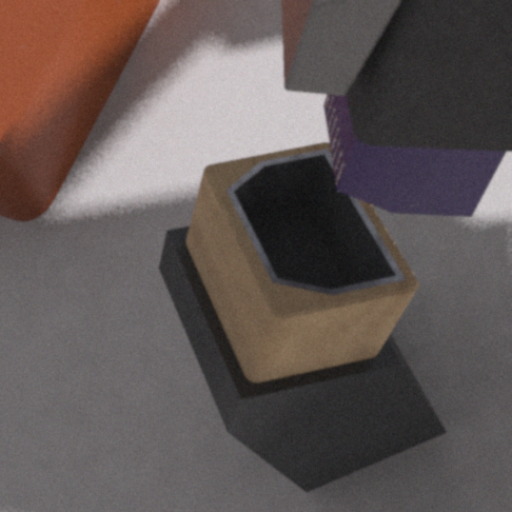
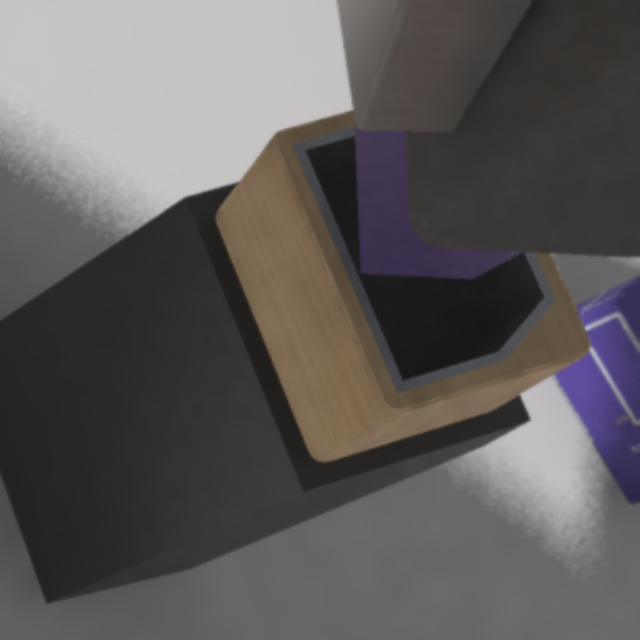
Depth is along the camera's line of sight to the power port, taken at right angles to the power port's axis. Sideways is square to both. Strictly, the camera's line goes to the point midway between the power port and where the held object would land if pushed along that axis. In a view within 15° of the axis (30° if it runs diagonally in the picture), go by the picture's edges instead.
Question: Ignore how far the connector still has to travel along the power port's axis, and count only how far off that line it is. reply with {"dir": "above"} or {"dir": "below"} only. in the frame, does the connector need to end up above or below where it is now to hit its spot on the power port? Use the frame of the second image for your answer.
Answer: {"dir": "below"}
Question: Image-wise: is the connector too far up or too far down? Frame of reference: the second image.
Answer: Too far up
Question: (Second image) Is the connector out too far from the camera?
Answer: No
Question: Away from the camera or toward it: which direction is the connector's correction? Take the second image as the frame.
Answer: Away from the camera.
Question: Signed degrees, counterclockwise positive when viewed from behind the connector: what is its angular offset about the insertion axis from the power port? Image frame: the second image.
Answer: -19
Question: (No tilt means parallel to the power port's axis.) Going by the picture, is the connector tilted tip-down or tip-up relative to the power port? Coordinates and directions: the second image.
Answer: tip-up
